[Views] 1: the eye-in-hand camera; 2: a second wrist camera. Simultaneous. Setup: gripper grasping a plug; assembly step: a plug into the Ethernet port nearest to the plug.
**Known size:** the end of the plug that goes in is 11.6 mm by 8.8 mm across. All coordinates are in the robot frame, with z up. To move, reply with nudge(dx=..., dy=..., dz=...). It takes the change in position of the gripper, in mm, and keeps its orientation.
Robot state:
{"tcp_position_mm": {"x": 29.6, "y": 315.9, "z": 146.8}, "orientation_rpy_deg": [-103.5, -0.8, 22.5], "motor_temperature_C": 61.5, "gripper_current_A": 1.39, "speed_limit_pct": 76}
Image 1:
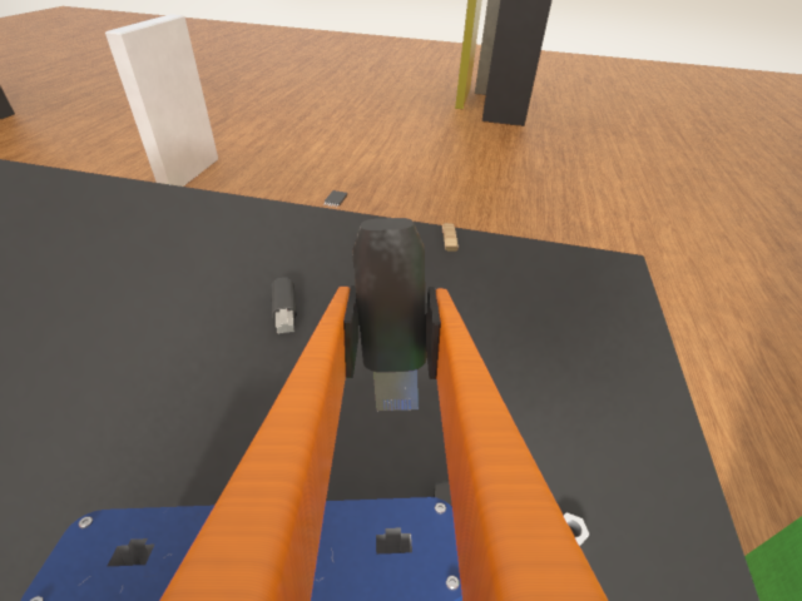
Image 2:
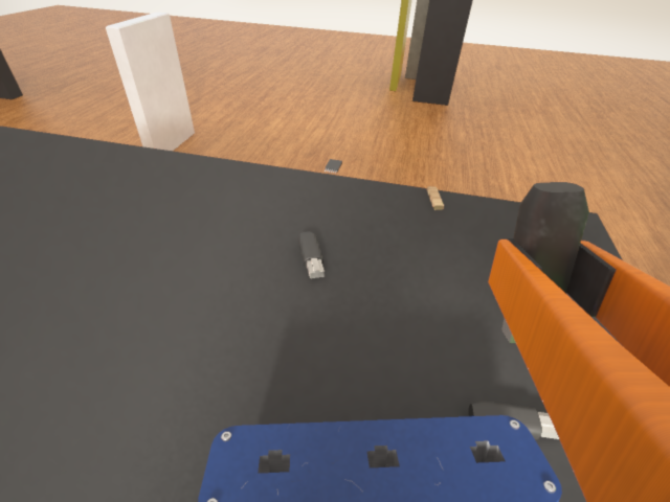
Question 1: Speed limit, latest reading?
76%
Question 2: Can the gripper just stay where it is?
nudge(dx=0.0, dy=0.0, dz=0.0)
